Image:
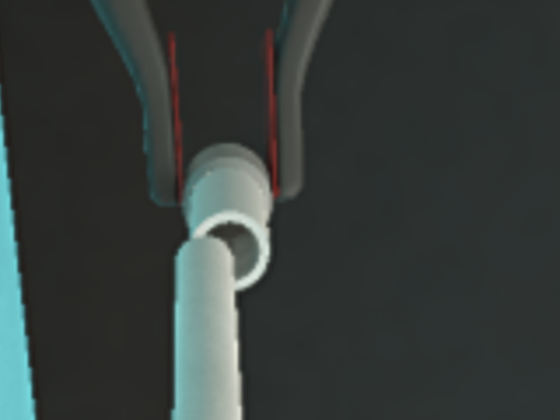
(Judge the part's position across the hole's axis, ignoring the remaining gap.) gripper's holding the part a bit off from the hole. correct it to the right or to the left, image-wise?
to the right
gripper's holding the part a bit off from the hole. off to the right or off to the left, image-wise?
to the left
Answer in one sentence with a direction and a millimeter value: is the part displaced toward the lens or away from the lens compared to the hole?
It is displaced 12.7 mm toward the lens.
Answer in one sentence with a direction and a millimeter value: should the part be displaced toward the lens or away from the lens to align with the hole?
It should be displaced 12.7 mm away from the lens.
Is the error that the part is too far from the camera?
No
